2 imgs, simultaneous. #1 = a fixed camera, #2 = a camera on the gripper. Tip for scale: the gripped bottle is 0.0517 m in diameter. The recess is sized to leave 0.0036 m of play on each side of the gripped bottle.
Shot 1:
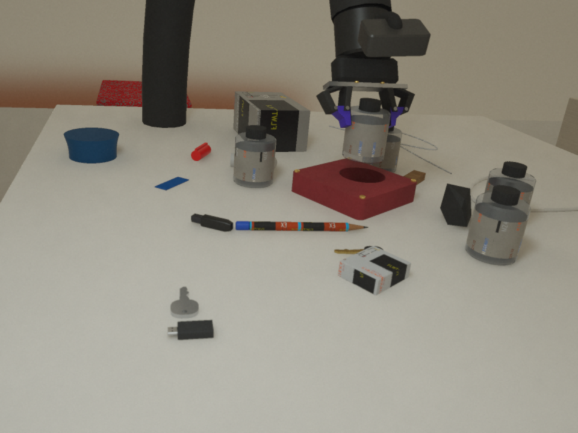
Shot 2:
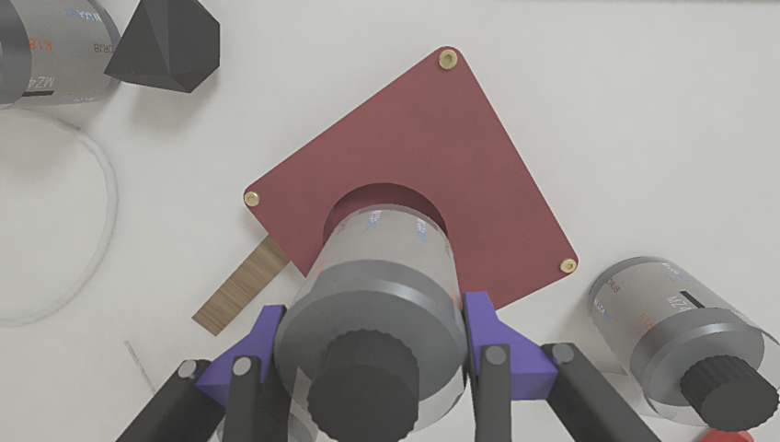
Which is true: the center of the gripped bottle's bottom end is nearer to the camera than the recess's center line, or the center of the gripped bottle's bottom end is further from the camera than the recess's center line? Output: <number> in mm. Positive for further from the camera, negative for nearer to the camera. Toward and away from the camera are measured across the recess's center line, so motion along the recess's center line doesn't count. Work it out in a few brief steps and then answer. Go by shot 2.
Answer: Shot 2: leading end at [388, 262], recess at [384, 244]
Shot 1: leading end at [362, 157], recess at [362, 174]
Let g be the gap along the axis, d the offset away from shot 2's camera, and s the offset to the right in shot 2
s ≈ 3.3 mm
In shot 2 it looks 7.1 mm out along the axis: 0.43 g + 0.9 d - 0.02 s = 7.1
In shot 1 it looks 21.1 mm out along the axis: 0.95 g + 0.3 d - 0.05 s = 21.1
Solving: g = 23.4 mm, d = -3.2 mm
Final answer: -3.2

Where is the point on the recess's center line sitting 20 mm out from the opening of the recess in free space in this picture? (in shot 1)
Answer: [364, 159]

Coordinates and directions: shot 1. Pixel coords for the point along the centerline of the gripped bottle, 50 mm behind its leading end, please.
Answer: [368, 118]

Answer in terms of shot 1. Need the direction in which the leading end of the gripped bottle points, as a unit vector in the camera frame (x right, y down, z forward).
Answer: [-0.09, 0.92, 0.39]

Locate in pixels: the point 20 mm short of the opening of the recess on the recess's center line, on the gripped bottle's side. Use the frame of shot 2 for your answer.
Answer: [380, 264]

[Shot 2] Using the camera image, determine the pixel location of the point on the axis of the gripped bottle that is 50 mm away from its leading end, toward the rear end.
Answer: [373, 345]

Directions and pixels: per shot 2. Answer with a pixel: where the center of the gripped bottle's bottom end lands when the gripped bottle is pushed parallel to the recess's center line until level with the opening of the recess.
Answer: [393, 239]

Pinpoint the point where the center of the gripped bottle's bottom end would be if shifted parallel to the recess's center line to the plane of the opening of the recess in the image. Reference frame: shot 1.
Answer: [360, 175]
